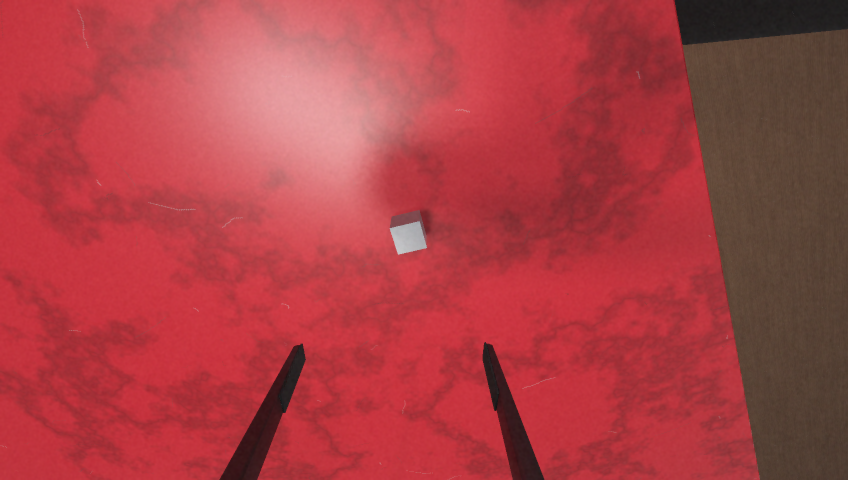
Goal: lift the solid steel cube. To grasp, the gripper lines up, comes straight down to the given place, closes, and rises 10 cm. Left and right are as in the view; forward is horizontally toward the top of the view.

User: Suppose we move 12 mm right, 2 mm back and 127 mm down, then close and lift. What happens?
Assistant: It's held firmly, and lifts cleanly.
